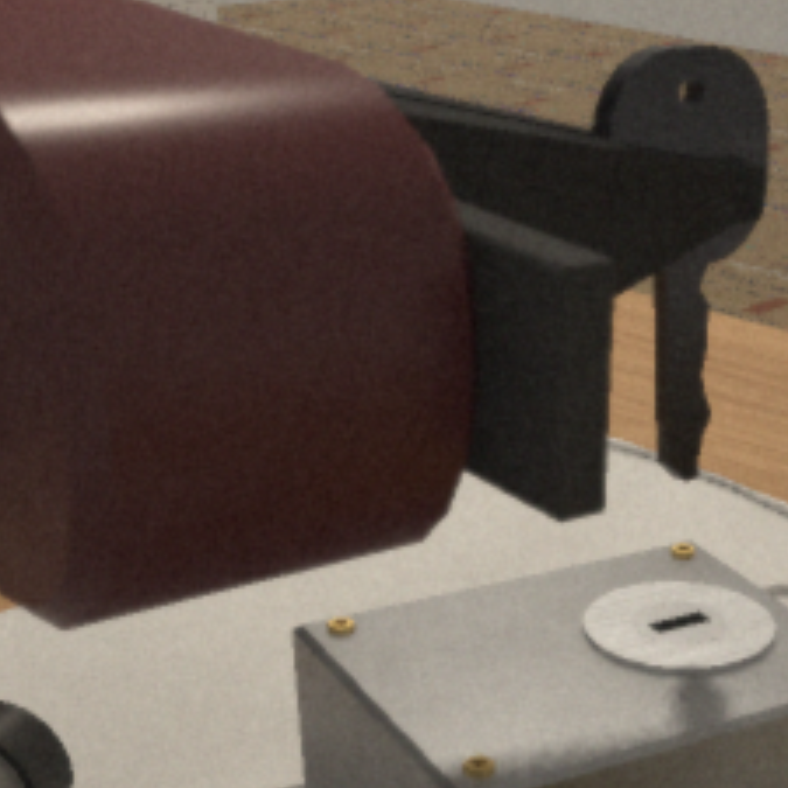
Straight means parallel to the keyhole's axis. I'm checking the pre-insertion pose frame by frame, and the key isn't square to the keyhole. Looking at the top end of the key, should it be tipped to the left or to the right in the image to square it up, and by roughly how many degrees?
To the right, about 3°
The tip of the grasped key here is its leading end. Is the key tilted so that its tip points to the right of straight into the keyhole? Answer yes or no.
yes
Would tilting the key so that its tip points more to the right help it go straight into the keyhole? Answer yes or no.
no
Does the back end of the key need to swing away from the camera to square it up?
No
